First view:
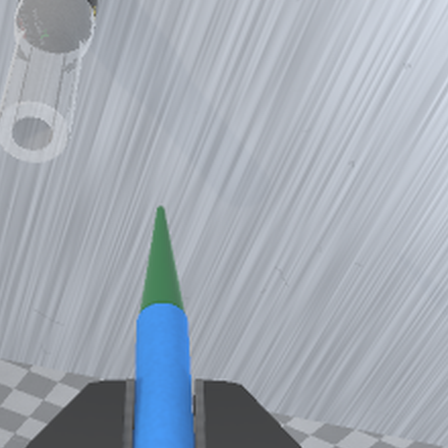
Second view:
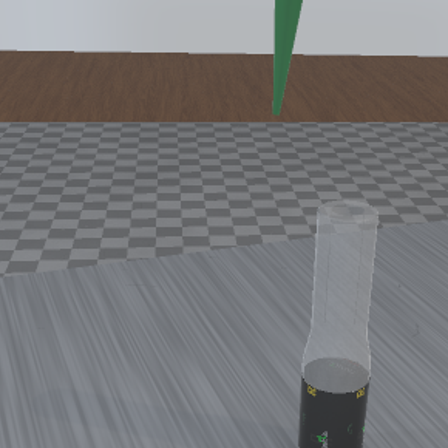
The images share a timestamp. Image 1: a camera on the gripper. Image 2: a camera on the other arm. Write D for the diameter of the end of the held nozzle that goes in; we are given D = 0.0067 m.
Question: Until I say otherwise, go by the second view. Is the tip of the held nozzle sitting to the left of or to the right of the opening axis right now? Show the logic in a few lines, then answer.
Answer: Leading end at [276, 113], opening at [348, 209]
Gap along the axis ≈ 25.8 mm
Pushed straight in, it lands at [273, 236]
Its miss has a component of 73.3 px to the left
Scale that way ≈ 4.43 px/mm
Offset = 73.3 / 4.43 = 16.5 mm
Final answer: left
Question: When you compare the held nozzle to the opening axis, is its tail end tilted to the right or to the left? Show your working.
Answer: Leading end at [276, 113]
20 mm back along its center line: [288, 6]
If it were straight, that would be at [278, 2]
The difference has a component of 9.9 px to the right
At about 5.45 px/mm, that's 9.9 / 5.45 = 1.8 mm
Its tail end leans asin(1.8 / 20) = 5° that way, so its leading end points to the left
Final answer: right
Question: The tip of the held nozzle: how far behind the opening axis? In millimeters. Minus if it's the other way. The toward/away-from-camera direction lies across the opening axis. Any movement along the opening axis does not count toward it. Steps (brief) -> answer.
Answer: The second view: leading end at [276, 113], opening at [348, 209]
The first view: leading end at [160, 209], opening at [32, 133]
Let g be the gap along the axis, d the offset away from the second view's camera, and s the offset to the right in the second view
s ≈ -16.5 mm
In the second view it looks 17.7 mm out along the axis: 0.94 g + 0.34 d + 0.02 s = 17.7
In the first view it looks 8.0 mm out along the axis: 0.59 g + 0.71 d - 0.38 s = 8.0
Solving: g = 26.2 mm, d = -19.3 mm
Final answer: -19.3
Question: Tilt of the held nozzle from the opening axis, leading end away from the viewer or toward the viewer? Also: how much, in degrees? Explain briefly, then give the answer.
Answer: Leading end at [276, 113]
20 mm back along its center line: [288, 6]
If it were straight, that would be at [278, 2]
The difference has a component of 1.8 px toward the viewer
At about 0.71 px/mm, that's 1.8 / 0.71 = 2.5 mm
Its tail end leans asin(2.5 / 20) = 7° that way, so its leading end points away from the viewer
Final answer: 7° away
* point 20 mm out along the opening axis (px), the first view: [18, 199]
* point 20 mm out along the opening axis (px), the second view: [354, 123]
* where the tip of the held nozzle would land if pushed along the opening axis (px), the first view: [161, 122]
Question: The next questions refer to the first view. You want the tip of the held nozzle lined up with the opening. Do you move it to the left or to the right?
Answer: left
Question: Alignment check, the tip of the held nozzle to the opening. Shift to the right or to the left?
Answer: left
